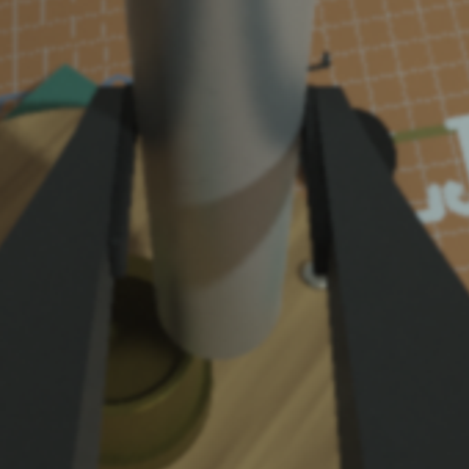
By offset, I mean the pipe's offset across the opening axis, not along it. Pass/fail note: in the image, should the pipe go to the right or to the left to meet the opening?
To the left

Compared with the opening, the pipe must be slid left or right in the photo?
Left

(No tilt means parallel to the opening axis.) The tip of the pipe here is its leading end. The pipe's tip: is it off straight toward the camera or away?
Away, by 5°.
